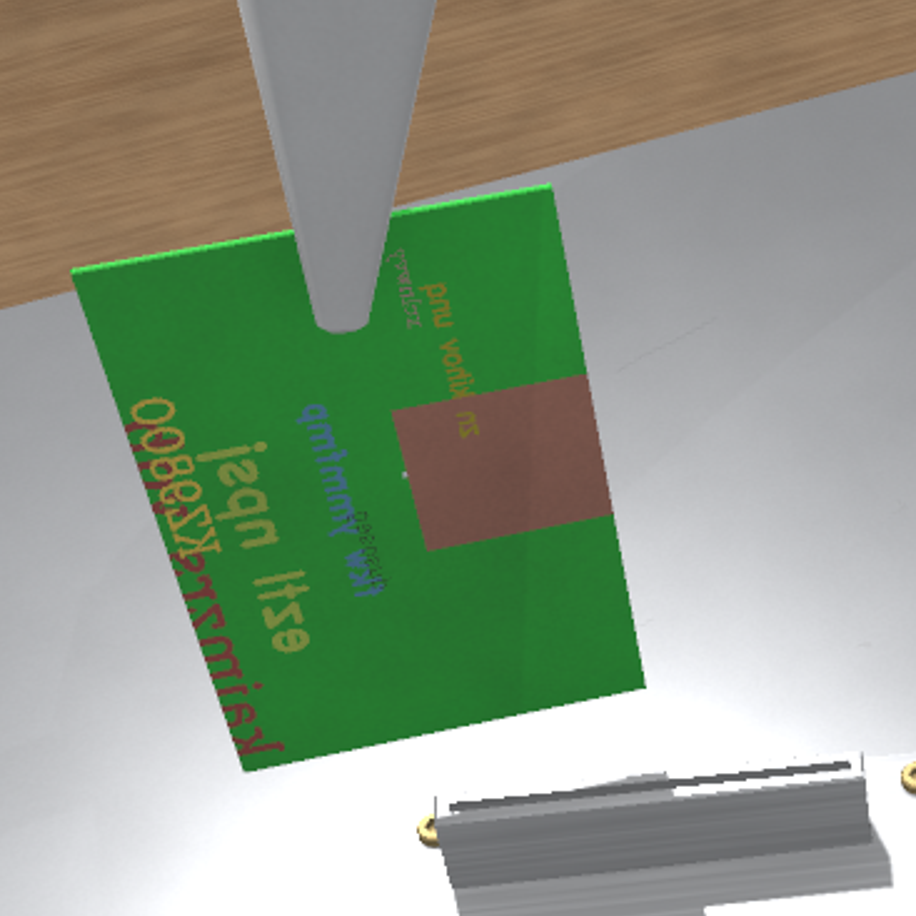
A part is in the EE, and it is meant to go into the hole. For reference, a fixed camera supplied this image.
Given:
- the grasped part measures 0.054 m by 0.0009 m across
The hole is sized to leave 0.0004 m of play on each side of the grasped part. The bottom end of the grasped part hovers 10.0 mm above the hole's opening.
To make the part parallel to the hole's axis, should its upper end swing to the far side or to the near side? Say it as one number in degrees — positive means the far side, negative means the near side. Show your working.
If it were straight, the part would be seen about 44° from end-on
It's seen about 43° from end-on
Its upper end leans 44 - 43 = 1° to the near side, so its leading end points to the far side
Answer: 1
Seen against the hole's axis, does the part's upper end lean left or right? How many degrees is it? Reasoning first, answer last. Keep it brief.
Leading end at [447, 728]
50 mm back along its center line: [375, 458]
If it were straight, that would be at [377, 453]
The difference has a component of 2.9 px left
At about 8.38 px/mm, that's 2.9 / 8.38 = 0.3 mm
Its upper end leans asin(0.3 / 50) = 0° that way
Answer: 0°
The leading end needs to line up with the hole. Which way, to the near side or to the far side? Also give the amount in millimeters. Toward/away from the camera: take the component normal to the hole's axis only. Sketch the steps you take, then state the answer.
Leading end at [447, 728], hole at [650, 786]
Gap along the axis ≈ 10.0 mm
Pushed straight in, it lands at [460, 778]
Its miss has a component of 48.1 px to the far side
Scale that way ≈ 5.37 px/mm
Offset = 48.1 / 5.37 = 9.0 mm
Answer: 9.0 mm to the near side
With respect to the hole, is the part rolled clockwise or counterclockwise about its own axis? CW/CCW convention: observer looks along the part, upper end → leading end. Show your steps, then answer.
Across its leading end, its midline runs from [254, 769] to [635, 689]
Matched to the hole, that would run from [254, 749] to [638, 708]
So it's rolled about 8° counterclockwise
Answer: Counterclockwise
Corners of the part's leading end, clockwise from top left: [254, 767], [635, 686], [636, 691], [255, 772]
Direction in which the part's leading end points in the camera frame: [0.01, 0.67, 0.74]
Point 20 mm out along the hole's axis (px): [631, 685]
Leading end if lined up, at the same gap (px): [641, 736]
